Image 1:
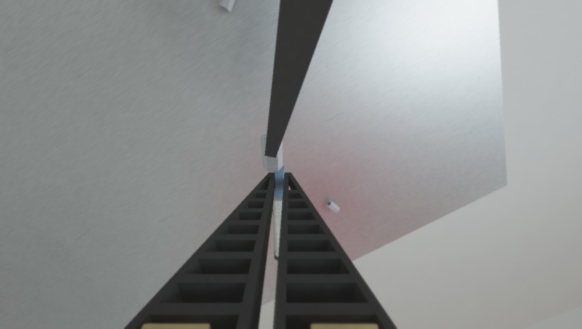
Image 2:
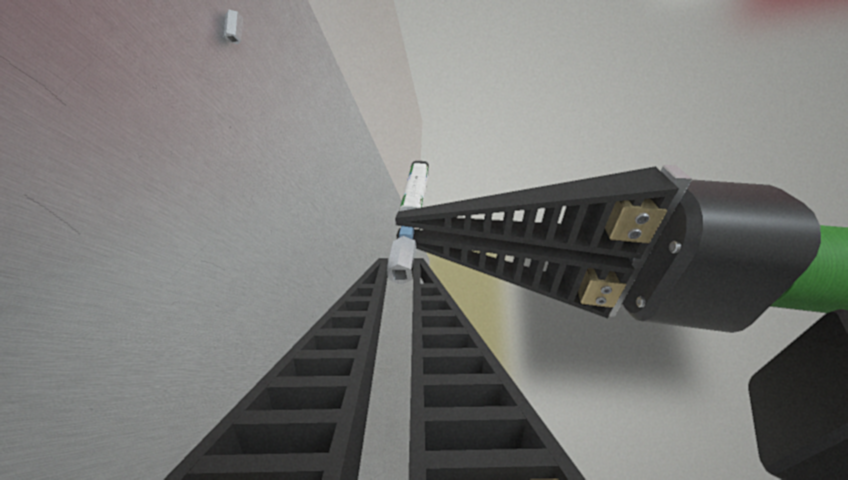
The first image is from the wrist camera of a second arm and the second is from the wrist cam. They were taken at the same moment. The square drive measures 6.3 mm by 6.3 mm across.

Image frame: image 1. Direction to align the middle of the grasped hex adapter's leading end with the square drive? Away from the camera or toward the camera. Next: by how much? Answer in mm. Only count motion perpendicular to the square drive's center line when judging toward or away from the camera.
0.8 mm toward

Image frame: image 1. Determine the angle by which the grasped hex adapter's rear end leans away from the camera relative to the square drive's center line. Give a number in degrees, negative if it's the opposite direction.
-1

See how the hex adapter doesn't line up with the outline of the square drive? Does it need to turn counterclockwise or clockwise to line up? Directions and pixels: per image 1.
clockwise
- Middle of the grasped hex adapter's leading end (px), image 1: [272, 167]
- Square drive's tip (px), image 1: [279, 167]
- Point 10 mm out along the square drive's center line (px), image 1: [278, 154]
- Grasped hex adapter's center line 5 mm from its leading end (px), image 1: [272, 160]
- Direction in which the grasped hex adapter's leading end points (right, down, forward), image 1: [0.00, 0.86, 0.52]
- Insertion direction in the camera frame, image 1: [0.00, 0.87, 0.50]
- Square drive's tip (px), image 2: [405, 239]
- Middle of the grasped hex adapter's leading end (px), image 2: [404, 245]
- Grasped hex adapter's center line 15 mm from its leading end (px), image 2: [401, 264]
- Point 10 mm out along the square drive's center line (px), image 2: [402, 250]
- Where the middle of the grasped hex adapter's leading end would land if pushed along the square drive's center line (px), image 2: [405, 245]
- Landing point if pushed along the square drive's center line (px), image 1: [272, 167]

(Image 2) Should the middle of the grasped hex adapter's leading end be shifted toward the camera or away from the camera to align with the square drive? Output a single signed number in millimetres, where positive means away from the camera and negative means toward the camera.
-4.4

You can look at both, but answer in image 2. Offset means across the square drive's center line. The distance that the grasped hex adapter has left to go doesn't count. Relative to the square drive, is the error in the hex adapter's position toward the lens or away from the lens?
Away from the lens
